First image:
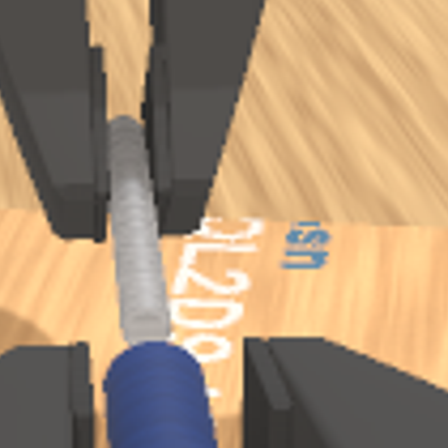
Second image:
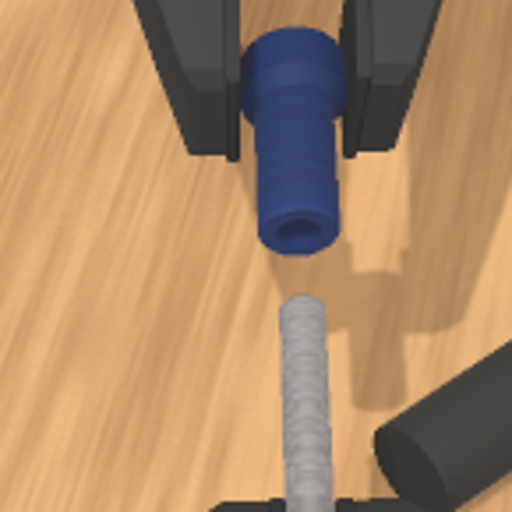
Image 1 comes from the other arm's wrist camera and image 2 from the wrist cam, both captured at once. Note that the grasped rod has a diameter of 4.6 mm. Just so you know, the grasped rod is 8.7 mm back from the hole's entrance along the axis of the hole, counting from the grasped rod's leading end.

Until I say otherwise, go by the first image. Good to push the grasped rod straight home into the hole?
Yes. It's lined up and straight, so slide it straight in.
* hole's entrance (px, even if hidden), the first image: [153, 382]
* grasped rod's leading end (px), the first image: [146, 332]
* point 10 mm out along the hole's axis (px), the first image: [145, 324]
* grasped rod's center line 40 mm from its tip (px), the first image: [124, 145]
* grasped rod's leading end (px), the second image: [302, 305]
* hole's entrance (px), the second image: [299, 234]
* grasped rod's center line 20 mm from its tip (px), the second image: [308, 484]
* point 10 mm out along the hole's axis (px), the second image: [302, 316]
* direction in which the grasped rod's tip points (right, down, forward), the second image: [0.02, -0.90, 0.44]
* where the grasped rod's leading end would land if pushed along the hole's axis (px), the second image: [298, 233]
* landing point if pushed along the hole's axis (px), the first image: [153, 382]
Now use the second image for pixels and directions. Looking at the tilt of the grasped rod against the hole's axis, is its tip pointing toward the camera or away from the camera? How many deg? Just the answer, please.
away, 2 deg
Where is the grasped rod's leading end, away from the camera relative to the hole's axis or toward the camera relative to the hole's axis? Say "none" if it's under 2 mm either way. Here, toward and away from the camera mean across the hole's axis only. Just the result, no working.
none
